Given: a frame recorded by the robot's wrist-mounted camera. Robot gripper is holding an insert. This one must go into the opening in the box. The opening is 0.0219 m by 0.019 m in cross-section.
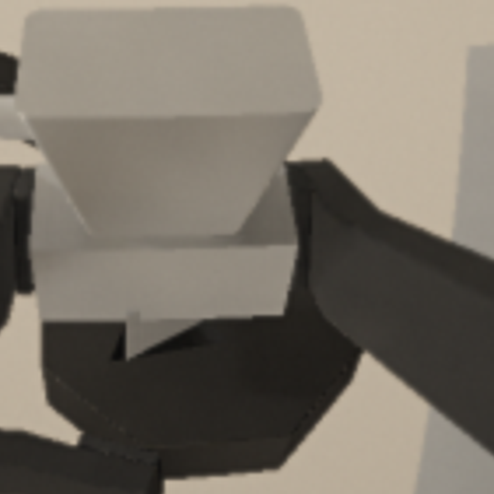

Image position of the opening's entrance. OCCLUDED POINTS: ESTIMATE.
[162, 323]

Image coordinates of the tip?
[158, 312]

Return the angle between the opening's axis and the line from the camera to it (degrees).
32°

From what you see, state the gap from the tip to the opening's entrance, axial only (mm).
7.0 mm

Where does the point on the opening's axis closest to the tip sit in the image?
[163, 302]

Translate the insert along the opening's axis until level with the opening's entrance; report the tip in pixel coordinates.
[157, 333]

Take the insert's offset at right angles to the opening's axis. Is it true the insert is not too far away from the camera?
Yes

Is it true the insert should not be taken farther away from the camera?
No

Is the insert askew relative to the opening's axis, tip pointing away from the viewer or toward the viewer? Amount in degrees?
0°

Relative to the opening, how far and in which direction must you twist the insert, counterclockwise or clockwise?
Twist it 20° clockwise.

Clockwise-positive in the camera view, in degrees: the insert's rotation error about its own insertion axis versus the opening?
-20°
